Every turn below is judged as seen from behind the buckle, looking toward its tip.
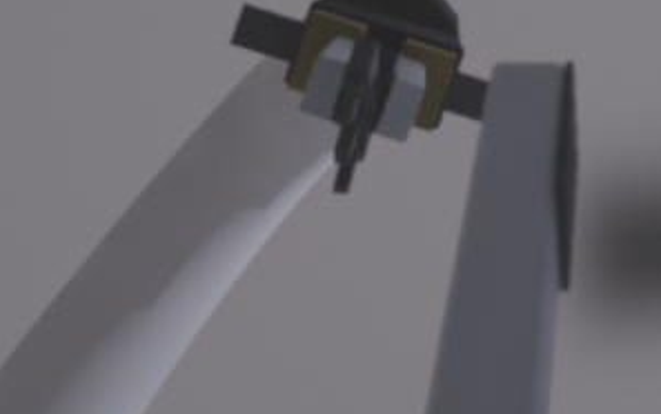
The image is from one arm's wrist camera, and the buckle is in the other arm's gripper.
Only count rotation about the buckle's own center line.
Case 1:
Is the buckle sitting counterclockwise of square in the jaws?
No
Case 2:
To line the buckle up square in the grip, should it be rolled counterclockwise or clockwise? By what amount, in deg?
Counterclockwise, 14 degrees
